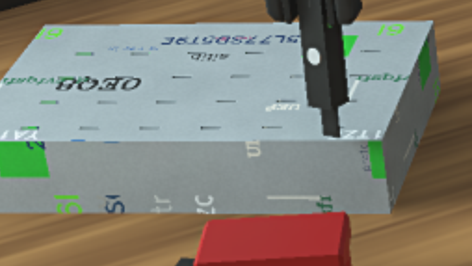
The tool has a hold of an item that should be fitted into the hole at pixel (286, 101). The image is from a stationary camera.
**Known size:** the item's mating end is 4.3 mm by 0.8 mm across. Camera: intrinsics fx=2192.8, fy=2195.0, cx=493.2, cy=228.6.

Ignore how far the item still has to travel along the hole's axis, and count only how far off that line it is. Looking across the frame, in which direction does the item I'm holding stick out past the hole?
To the right.
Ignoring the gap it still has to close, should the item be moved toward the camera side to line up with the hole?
No
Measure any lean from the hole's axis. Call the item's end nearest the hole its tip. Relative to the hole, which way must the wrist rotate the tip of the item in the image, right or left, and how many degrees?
Right, 2 degrees
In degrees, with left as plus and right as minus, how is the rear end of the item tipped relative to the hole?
-2°
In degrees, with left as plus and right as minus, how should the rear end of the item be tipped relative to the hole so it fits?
+2°
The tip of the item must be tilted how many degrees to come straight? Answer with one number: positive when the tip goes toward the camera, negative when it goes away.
-7°
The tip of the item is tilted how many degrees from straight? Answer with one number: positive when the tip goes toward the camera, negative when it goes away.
+7°
